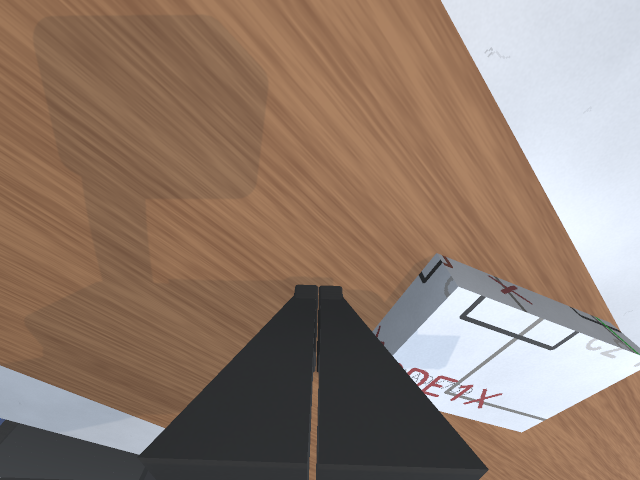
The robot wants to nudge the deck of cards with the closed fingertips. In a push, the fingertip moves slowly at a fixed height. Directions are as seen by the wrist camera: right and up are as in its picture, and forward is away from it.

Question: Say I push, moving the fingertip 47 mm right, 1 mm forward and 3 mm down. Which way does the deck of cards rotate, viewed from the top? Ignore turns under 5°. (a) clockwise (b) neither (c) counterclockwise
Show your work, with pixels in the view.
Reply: The push goes from (318, 294) to (444, 303).
In the view, it goes mostly right.
The center of mass is at (485, 356). Projected to the push's height, it's at (482, 351).
The push's line passes above the center of mass.
Pushing right, above the center of mass, turns it clockwise.
Answer: a
